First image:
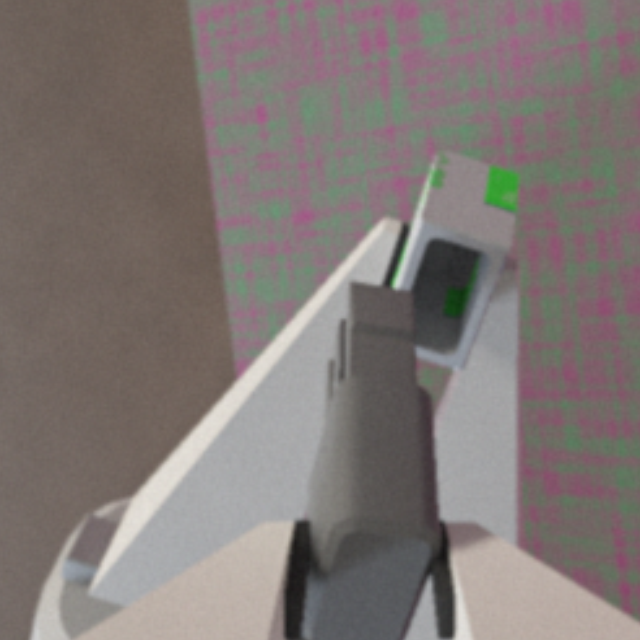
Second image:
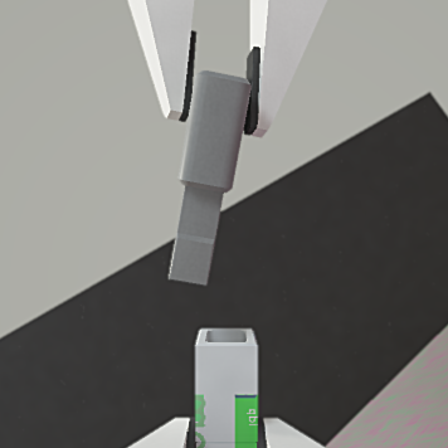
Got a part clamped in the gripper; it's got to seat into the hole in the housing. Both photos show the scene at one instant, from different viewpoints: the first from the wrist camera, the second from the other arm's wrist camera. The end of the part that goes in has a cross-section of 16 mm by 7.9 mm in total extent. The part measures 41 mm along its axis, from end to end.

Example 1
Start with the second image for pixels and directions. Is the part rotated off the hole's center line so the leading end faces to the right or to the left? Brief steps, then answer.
Leading end at [188, 275]
30 mm back along its center line: [213, 134]
If it were straight, that would be at [188, 133]
The difference has a component of 25.8 px to the right
At about 4.79 px/mm, that's 25.8 / 4.79 = 5.4 mm
Its rear end leans asin(5.4 / 30) = 10° that way, so its leading end points to the left
Answer: left

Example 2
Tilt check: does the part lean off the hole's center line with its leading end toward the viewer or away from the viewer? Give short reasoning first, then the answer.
If it were straight, the part would be seen about 86° from end-on
It's seen about 80° from end-on
Its rear end leans 86 - 80 = 6° toward the viewer, so its leading end points away from the viewer
Answer: away

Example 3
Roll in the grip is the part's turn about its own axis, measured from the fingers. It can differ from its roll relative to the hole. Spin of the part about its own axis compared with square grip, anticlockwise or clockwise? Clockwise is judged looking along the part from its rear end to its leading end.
clockwise
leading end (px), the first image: [369, 330]
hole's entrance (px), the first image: [442, 298]
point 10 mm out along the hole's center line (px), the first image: [434, 336]
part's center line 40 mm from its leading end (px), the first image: [368, 587]
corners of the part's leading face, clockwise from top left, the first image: [349, 280], [413, 291], [387, 377], [326, 367]
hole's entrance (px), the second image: [226, 335]
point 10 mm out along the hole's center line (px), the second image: [226, 289]
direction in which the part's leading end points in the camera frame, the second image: [-0.18, 0.97, 0.19]
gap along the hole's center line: 13.1 mm
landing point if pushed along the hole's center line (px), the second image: [188, 335]
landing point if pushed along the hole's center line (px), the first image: [383, 280]
